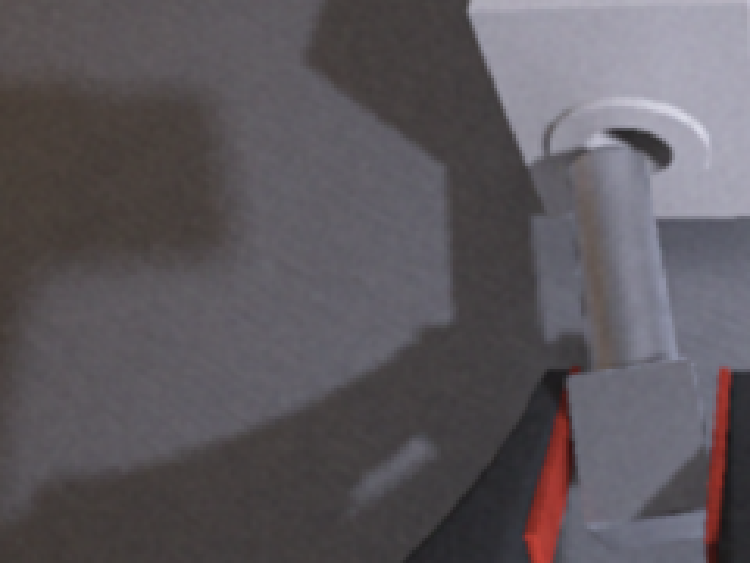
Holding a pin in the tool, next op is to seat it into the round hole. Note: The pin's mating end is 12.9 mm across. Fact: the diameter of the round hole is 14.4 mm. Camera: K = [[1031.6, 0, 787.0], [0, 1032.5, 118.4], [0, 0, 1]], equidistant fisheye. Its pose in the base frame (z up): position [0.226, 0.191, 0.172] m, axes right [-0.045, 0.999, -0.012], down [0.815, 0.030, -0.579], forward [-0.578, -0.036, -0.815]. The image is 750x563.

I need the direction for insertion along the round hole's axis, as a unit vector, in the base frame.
[-1.00, -0.06, 0.00]
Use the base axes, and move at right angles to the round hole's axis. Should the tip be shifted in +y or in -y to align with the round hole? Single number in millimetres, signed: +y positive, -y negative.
3.2
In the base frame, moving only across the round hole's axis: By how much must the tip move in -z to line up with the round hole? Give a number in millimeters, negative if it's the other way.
1.8
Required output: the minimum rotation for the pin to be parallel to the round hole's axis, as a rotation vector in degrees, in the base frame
[0, -1, -11]
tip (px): [606, 163]
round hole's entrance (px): [629, 153]
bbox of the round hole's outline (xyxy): [584, 128, 673, 177]
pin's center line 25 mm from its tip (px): [624, 304]
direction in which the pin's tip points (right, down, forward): [-0.20, -0.81, 0.55]
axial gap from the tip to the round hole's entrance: 3.0 mm
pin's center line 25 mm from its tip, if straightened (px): [593, 305]
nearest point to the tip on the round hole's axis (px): [627, 168]
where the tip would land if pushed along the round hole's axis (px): [607, 147]
